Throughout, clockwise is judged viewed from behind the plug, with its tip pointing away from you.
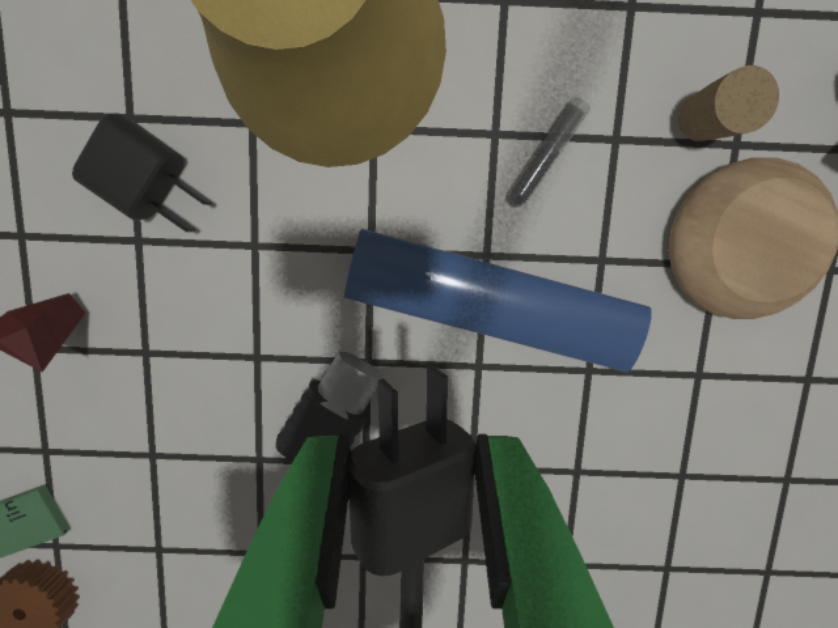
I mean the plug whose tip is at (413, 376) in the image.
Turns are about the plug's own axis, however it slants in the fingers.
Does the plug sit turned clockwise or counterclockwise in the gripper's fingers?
clockwise
